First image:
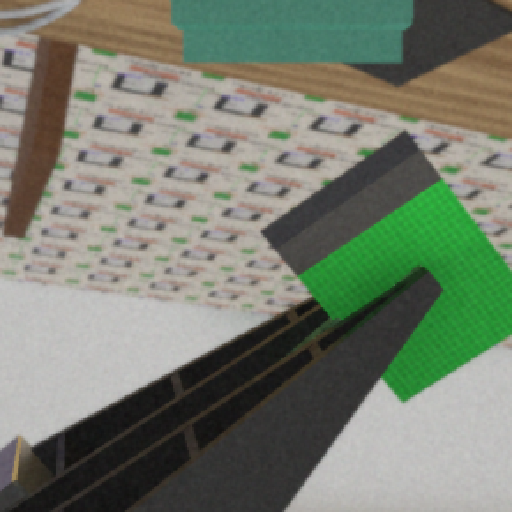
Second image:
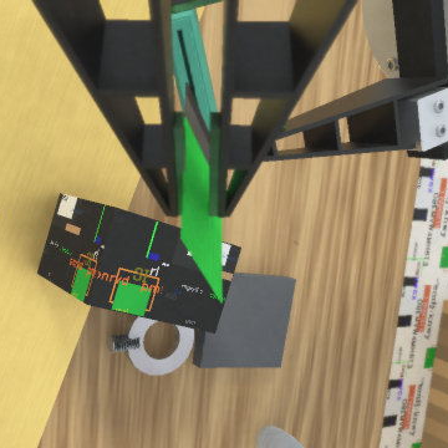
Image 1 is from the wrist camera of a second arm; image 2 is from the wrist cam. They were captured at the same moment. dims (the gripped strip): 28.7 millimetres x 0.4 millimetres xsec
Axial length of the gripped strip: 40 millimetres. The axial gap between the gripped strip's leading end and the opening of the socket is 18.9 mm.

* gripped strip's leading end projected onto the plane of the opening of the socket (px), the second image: (206,112)
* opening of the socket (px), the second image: (192,90)
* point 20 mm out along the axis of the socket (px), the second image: (189,102)
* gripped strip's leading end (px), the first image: (331,181)
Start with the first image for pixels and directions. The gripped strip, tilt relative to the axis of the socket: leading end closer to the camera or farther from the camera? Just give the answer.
closer
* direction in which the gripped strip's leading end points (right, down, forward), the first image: [-0.60, -0.76, -0.24]
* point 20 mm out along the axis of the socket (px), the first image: (292,185)
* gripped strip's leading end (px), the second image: (205,125)
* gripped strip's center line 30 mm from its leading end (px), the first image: (438,317)
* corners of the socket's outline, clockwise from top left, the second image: (177,31), (181,30), (206,144), (202,145)
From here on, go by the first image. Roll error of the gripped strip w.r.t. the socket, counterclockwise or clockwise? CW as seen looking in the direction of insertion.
counterclockwise
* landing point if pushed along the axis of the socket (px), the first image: (331,62)
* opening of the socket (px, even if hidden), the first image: (292,61)
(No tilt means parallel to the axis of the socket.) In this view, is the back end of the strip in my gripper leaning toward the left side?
No
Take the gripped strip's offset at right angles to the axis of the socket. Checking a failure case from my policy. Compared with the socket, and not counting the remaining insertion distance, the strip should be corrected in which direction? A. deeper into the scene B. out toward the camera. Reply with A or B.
A
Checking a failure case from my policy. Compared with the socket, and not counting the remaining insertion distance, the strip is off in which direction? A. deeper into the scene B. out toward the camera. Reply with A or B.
B
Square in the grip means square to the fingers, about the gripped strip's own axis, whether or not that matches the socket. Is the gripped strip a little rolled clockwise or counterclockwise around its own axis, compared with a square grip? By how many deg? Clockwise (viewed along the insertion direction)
counterclockwise, 17°
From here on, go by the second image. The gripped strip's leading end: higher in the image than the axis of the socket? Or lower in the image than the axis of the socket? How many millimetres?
lower, 5.5 mm
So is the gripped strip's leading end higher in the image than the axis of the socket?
no
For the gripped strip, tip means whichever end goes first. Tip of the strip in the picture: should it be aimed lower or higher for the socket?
lower
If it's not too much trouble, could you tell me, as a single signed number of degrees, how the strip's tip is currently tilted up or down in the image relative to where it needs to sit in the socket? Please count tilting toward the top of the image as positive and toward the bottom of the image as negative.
+38°
